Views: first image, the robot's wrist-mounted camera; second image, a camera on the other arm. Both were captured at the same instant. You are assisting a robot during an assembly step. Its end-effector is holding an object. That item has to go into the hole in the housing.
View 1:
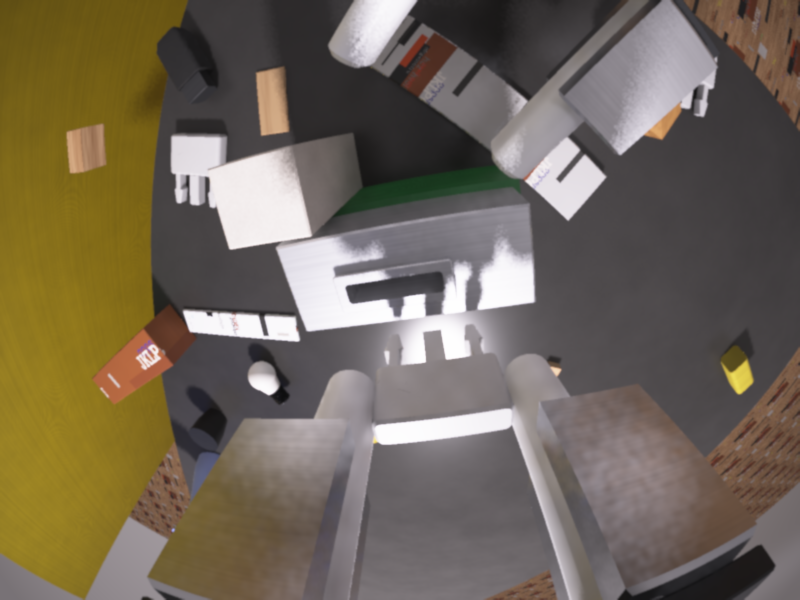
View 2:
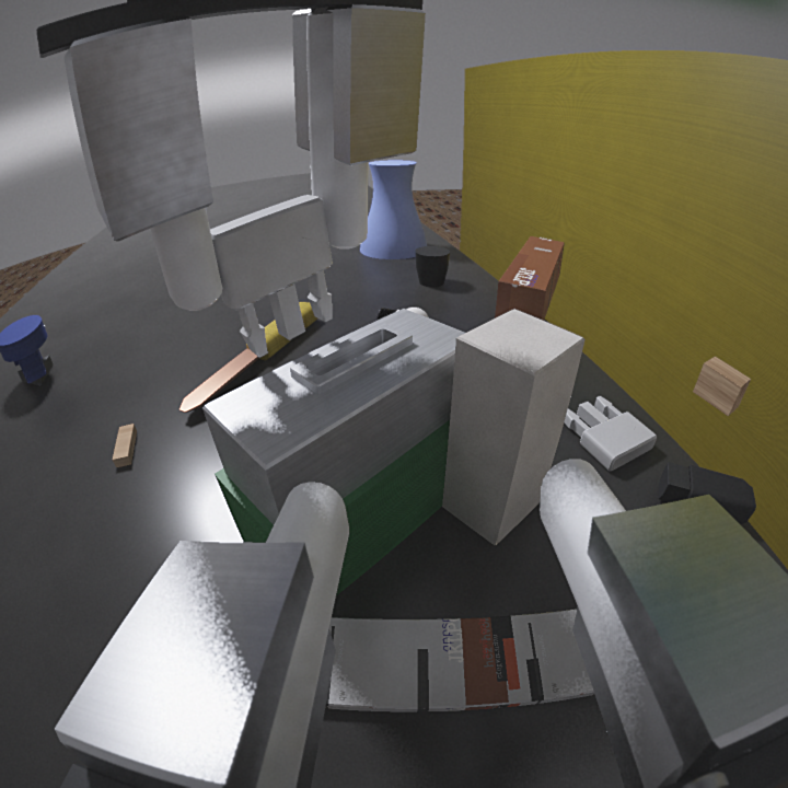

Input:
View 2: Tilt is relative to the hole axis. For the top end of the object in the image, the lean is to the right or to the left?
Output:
left
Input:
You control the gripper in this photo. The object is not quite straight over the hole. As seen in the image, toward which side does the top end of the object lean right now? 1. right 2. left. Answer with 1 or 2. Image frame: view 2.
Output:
2
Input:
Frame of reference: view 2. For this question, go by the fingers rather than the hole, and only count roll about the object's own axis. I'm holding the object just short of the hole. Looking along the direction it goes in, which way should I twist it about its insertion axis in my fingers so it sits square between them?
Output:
Clockwise
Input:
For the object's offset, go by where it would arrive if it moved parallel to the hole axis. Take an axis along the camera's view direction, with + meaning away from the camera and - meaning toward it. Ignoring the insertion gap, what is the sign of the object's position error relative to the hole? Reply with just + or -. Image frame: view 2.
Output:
+
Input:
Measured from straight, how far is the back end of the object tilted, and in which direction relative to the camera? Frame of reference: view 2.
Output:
3°, toward the camera
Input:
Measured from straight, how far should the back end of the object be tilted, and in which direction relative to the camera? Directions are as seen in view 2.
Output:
3°, away from the camera
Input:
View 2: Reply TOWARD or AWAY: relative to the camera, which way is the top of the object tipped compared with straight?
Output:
TOWARD
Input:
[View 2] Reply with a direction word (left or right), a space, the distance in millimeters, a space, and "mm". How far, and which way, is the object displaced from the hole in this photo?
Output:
left 18.9 mm
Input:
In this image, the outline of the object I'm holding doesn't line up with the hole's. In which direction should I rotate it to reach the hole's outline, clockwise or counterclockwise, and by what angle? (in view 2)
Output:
Counterclockwise, 3°.
